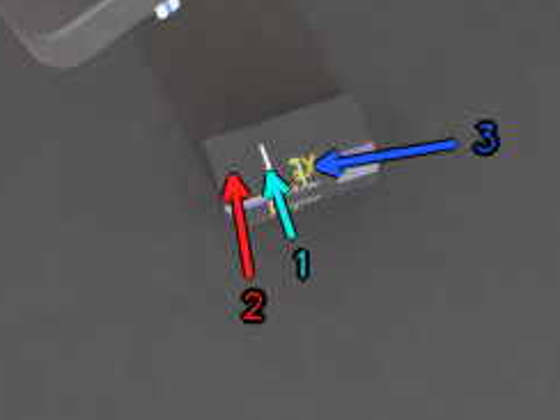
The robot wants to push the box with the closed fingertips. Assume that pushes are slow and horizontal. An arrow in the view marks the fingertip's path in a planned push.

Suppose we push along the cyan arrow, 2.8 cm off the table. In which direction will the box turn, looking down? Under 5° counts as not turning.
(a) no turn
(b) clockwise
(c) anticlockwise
b
